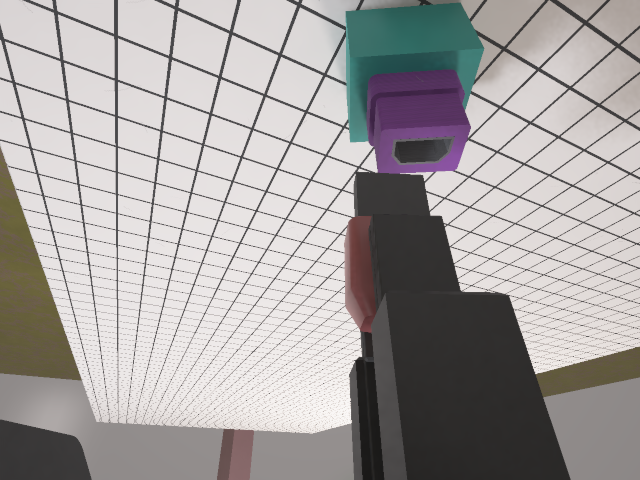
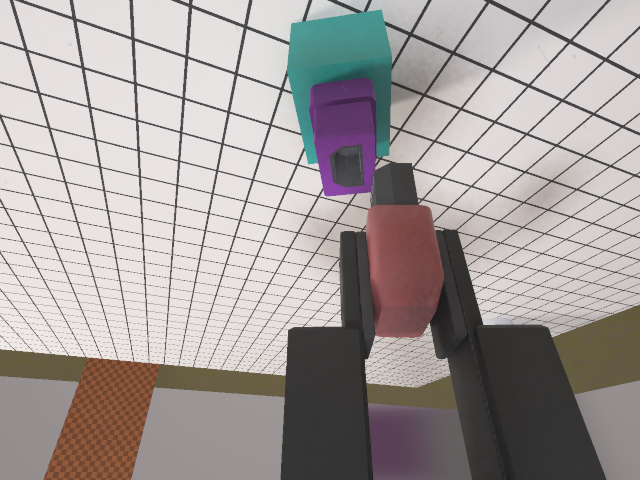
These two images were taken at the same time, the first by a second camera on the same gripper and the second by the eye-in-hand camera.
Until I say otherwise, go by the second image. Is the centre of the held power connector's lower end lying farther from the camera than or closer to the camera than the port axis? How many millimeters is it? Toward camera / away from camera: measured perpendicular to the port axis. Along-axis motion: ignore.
15.8 mm closer
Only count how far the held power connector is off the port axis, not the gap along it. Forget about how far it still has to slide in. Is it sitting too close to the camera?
Yes
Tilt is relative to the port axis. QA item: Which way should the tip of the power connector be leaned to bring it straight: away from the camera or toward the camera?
The tip should be leaned 1.6° toward the camera.
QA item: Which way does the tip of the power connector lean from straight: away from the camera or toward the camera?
The tip leans 1.6° away from the camera.
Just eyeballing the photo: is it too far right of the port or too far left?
It's too far right.
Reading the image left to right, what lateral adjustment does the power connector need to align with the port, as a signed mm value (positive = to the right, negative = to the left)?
-12.7 mm
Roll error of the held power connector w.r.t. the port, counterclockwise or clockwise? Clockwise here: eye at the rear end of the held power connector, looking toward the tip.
Clockwise
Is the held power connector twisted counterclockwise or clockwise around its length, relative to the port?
Clockwise
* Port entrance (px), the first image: (421, 151)
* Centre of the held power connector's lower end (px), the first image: (386, 184)
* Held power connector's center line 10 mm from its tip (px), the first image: (388, 212)
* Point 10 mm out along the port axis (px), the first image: (426, 171)
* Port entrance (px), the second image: (347, 167)
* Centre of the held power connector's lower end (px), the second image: (388, 186)
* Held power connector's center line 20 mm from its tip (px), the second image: (394, 243)
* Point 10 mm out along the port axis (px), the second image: (348, 187)
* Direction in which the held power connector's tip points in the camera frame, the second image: [0.04, -0.81, 0.59]
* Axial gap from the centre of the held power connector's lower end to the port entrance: 26.4 mm
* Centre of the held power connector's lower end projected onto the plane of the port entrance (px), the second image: (379, 128)
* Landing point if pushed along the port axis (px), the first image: (377, 125)
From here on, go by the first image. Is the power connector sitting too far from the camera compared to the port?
No
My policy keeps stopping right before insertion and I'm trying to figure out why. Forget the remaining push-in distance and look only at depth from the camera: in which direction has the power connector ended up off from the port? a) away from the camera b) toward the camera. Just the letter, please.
b
